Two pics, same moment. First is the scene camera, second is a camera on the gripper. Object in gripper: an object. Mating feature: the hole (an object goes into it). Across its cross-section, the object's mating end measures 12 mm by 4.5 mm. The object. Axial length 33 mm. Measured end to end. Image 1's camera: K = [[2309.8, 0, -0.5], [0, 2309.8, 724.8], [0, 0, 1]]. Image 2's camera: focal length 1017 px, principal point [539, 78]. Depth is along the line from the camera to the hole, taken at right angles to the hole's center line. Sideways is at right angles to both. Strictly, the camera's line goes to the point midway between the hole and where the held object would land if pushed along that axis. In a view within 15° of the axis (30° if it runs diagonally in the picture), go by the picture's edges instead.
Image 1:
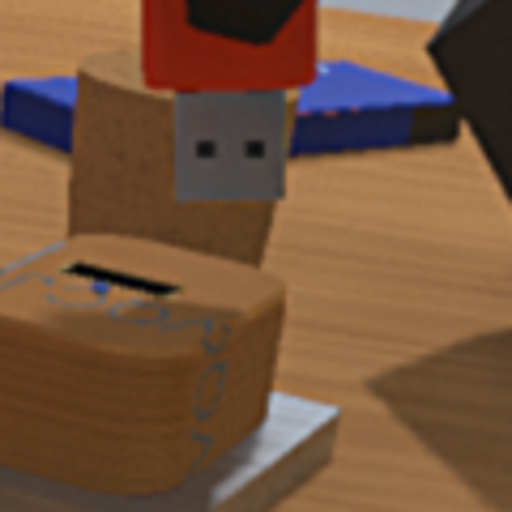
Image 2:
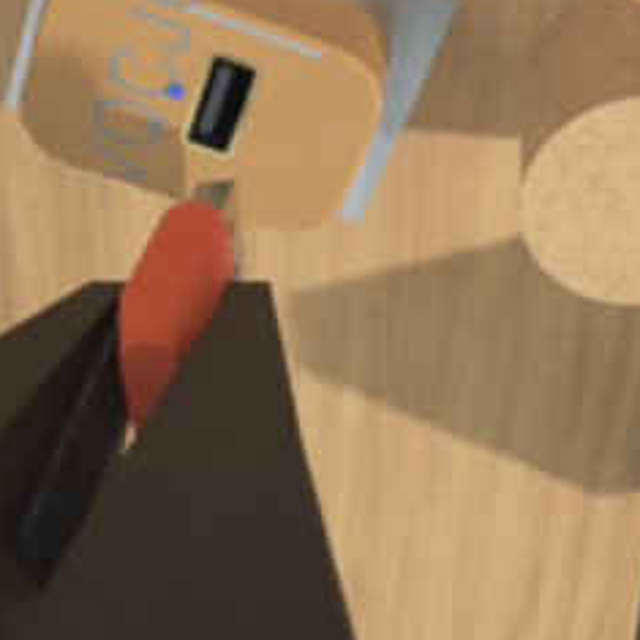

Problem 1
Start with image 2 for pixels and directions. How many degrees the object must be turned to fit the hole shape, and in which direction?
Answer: 25° clockwise
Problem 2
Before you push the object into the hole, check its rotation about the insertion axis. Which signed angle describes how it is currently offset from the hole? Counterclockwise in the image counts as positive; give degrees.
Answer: +25°
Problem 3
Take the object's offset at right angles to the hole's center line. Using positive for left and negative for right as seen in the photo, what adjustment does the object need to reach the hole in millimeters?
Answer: +6 mm
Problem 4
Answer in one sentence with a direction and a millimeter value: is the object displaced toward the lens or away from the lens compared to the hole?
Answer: It is displaced 9 mm away from the lens.
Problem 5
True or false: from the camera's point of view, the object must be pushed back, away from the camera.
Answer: False
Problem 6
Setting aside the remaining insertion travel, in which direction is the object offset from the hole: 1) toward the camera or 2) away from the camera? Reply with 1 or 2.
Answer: 2
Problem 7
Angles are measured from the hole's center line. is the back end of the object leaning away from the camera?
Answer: no
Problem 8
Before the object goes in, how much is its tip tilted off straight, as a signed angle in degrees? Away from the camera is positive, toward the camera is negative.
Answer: +9°
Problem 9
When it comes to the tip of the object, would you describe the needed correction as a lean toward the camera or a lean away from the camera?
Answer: Toward
